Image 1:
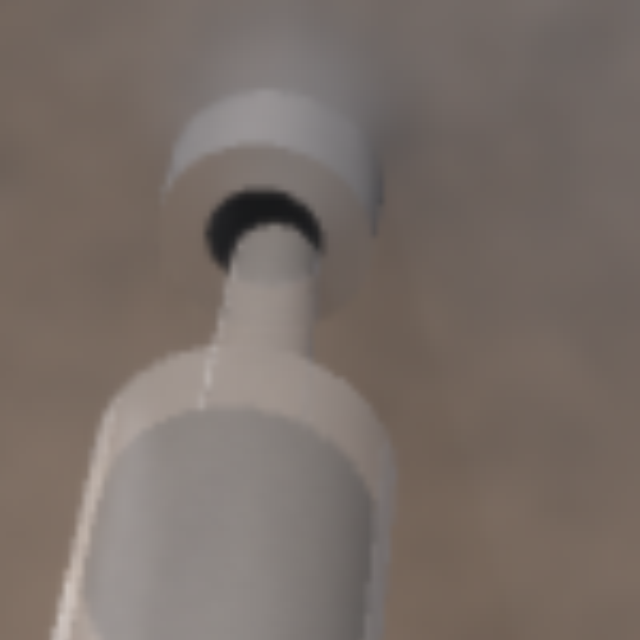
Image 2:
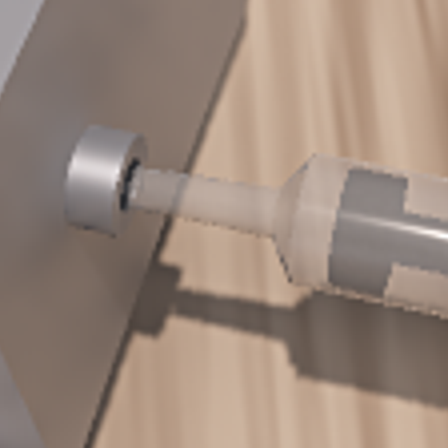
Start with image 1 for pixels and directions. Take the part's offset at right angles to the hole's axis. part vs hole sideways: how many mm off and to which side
0.8 mm, right

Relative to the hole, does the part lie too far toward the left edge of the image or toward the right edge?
It lies too far toward the right edge.

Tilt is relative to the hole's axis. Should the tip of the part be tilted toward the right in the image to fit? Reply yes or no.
yes

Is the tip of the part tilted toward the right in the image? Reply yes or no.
no

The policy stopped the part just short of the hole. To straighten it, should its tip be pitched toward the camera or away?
Its tip should be pitched toward the camera.

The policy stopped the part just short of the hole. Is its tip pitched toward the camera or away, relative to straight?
Its tip is pitched away from the camera.

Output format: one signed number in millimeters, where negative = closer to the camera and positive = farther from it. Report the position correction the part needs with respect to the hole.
-1.0

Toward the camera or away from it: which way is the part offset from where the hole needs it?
Away

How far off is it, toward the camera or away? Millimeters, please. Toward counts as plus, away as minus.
-1.0 mm
